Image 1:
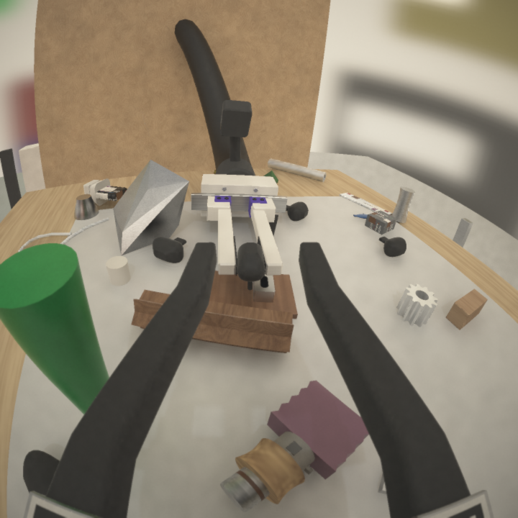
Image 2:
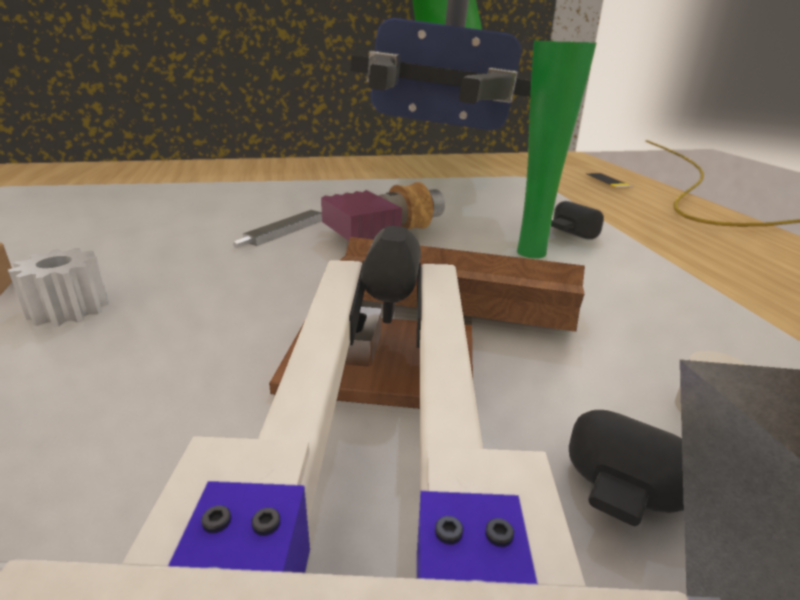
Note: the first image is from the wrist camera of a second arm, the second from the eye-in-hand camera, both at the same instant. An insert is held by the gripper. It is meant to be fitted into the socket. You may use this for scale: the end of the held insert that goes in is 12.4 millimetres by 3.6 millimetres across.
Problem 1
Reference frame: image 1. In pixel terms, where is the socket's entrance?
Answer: [264, 281]
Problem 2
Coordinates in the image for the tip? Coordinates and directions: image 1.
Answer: [249, 285]
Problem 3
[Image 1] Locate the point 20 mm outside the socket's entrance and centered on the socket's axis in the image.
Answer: [267, 260]
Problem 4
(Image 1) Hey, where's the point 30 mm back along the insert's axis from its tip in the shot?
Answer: [251, 251]
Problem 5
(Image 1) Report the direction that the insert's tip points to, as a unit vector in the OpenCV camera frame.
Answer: [-0.05, 0.83, 0.55]
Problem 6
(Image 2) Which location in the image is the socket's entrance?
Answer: [356, 322]
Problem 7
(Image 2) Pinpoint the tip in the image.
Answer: [388, 315]
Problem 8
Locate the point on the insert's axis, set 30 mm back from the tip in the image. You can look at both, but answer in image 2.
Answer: [394, 241]
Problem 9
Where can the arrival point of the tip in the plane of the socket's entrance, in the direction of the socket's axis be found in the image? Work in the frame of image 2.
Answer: [388, 316]
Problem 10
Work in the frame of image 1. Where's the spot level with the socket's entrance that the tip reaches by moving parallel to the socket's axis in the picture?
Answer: [249, 285]
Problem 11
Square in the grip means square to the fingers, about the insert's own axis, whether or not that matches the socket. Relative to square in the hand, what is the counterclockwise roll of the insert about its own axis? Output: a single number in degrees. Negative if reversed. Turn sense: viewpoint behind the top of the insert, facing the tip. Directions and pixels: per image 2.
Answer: -4
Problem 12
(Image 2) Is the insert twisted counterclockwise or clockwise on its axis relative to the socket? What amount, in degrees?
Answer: 0°
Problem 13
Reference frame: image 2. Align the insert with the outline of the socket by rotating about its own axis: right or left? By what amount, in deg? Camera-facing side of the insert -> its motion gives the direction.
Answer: 0°
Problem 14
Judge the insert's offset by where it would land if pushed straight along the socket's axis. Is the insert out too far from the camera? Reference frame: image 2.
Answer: Yes
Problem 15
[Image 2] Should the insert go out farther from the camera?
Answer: No
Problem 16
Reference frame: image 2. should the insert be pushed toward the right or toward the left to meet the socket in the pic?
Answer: toward the left
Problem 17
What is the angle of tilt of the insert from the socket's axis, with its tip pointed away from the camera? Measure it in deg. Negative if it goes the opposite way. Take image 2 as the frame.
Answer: 0
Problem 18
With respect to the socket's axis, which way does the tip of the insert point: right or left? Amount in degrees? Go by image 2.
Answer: left, 3°
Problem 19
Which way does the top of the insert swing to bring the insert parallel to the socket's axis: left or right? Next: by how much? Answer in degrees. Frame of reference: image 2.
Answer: left, 3°
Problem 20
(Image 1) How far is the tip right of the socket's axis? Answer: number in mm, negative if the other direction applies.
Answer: -10.5
